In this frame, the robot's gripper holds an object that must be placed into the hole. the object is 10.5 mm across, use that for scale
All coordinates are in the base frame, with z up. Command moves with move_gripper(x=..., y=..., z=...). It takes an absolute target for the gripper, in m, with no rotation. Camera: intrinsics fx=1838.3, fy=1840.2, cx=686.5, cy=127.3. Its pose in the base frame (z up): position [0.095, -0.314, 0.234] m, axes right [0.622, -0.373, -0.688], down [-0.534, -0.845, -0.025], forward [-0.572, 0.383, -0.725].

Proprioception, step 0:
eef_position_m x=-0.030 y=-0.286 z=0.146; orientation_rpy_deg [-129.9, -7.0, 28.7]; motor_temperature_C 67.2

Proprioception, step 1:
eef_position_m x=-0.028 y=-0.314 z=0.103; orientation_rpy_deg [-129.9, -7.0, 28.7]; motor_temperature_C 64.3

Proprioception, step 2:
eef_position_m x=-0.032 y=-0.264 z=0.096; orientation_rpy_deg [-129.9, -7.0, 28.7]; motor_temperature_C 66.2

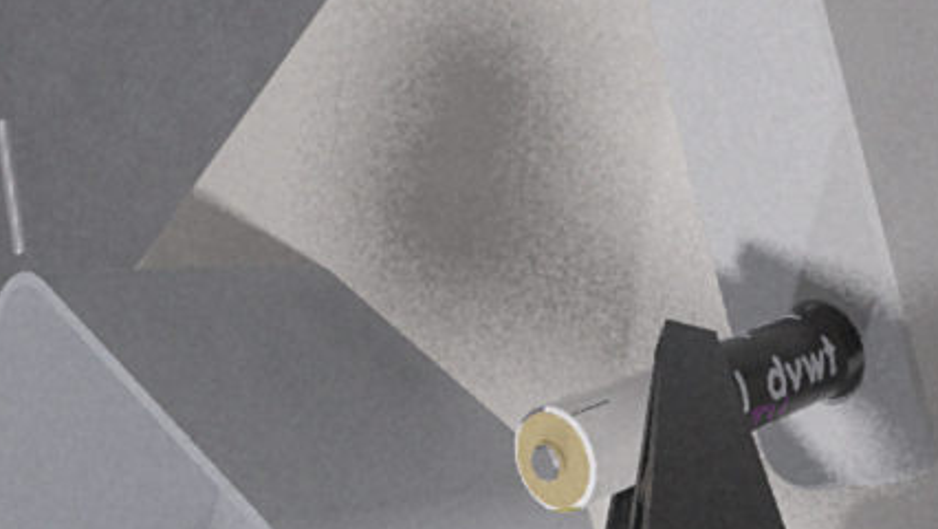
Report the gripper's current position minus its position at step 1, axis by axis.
x=-0.004 y=0.050 z=-0.007
